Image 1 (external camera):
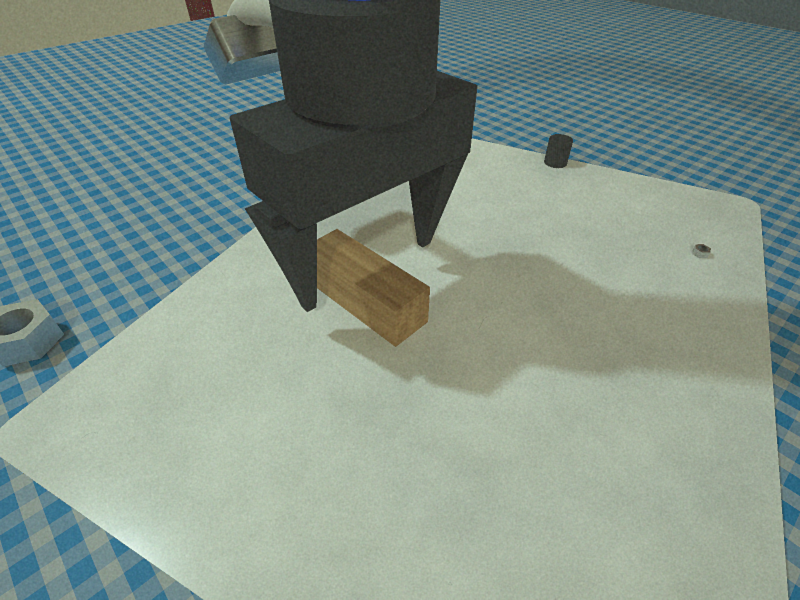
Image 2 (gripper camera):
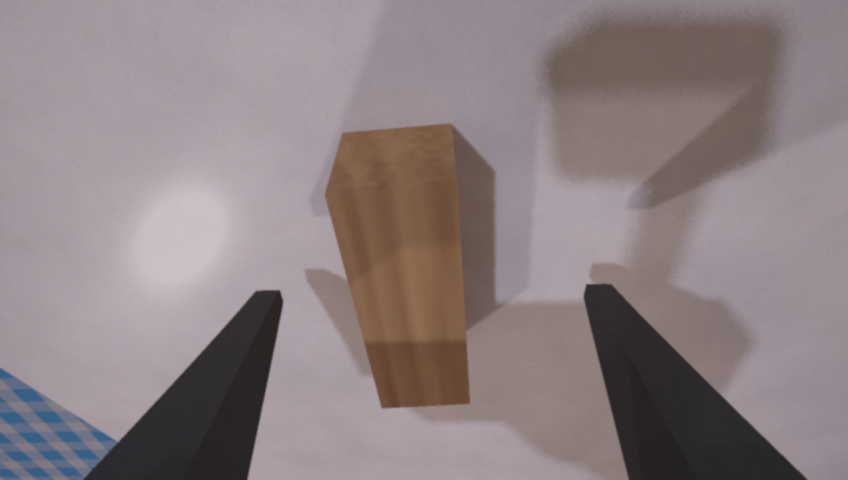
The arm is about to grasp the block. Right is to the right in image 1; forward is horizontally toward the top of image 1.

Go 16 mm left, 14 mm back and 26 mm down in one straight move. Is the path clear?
No
